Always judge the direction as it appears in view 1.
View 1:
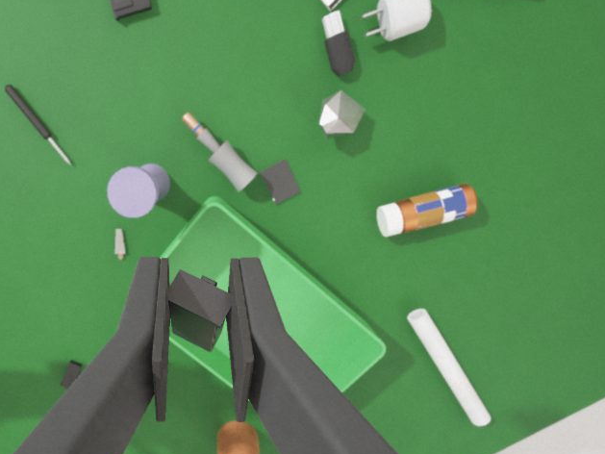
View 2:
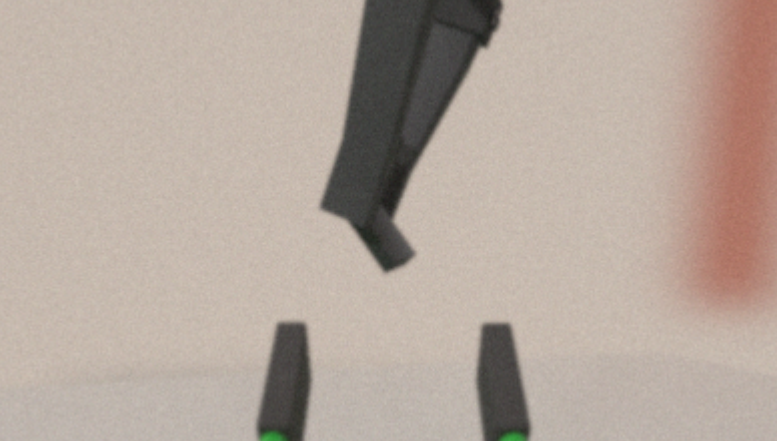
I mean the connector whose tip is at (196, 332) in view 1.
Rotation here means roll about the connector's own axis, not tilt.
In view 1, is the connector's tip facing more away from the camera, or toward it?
Away

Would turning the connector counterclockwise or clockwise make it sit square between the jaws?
Counterclockwise
